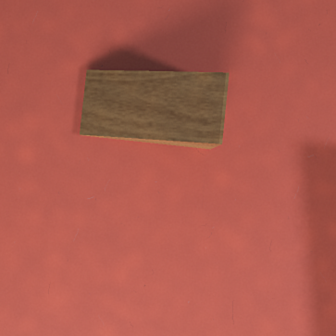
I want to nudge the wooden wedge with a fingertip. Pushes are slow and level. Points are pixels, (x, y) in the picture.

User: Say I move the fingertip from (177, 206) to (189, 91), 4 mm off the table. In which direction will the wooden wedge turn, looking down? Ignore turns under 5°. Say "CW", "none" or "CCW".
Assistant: CCW
